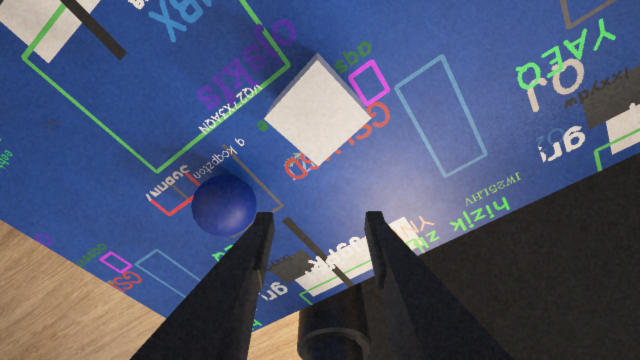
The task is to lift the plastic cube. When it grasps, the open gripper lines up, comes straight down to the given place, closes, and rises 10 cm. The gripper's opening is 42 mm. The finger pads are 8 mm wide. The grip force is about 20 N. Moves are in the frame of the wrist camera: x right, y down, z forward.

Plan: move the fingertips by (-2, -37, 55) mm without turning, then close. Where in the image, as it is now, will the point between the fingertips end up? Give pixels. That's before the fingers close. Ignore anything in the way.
(316, 153)

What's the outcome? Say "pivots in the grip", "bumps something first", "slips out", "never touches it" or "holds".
slips out

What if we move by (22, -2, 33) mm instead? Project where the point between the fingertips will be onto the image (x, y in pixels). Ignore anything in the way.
(356, 208)

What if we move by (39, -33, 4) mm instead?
(401, 151)
